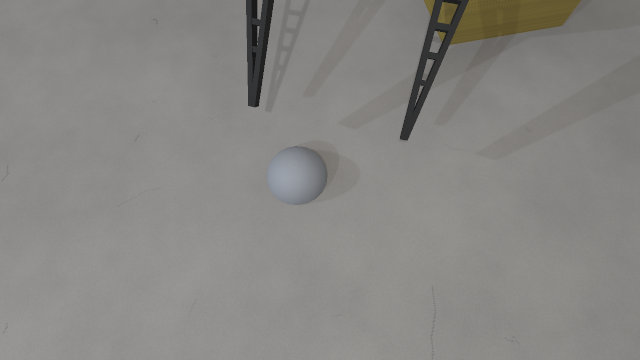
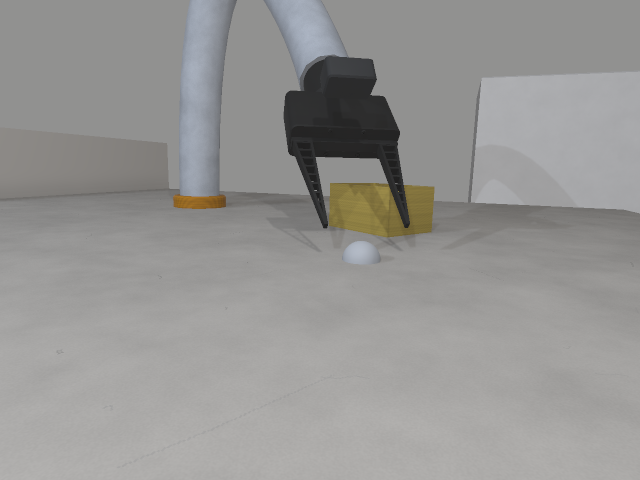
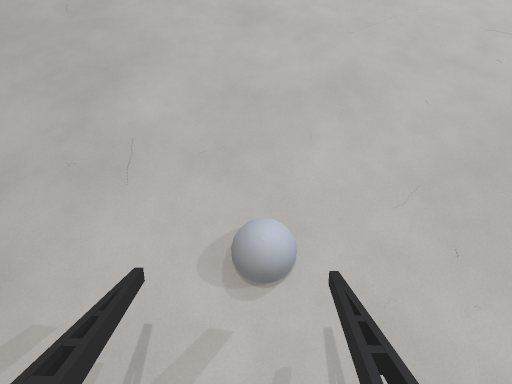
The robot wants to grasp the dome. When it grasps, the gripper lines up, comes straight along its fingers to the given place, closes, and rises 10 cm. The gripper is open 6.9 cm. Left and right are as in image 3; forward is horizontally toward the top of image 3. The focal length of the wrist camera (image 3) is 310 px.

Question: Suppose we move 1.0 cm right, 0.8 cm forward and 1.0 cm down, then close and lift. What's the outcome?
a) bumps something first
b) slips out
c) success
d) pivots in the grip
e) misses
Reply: e

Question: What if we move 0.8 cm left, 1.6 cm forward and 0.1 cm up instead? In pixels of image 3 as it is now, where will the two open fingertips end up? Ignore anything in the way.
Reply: (130, 233) and (302, 236)

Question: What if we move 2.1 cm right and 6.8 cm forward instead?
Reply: (213, 137) and (354, 138)

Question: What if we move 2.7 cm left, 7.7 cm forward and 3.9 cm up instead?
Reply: (82, 54) and (254, 54)

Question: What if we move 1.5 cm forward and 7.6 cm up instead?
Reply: (33, 79) and (392, 80)
